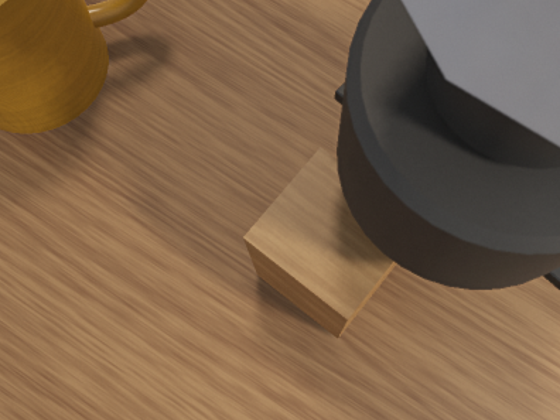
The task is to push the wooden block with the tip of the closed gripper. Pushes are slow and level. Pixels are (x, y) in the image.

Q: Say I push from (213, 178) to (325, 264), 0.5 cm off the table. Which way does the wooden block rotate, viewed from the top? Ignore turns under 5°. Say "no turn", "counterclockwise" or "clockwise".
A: no turn
